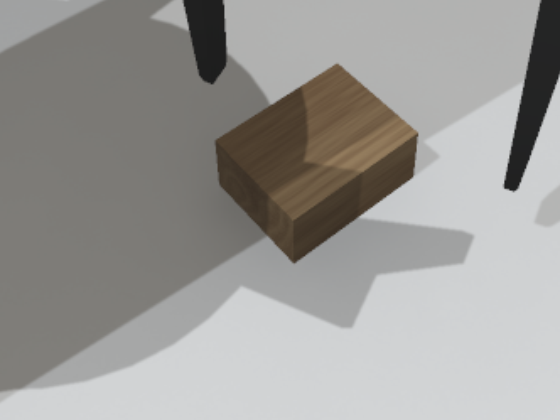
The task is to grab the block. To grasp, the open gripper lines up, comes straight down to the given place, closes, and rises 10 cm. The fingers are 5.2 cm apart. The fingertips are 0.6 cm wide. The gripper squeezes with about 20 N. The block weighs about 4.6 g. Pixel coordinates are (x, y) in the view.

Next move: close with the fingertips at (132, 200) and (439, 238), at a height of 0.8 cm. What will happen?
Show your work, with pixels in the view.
Way in: clear.
The fingers overlap it by 0.5 cm from their tips.
They meet a corner or a slope.
That's too steep for friction to hold.
Answer: It slips out as the fingers close.
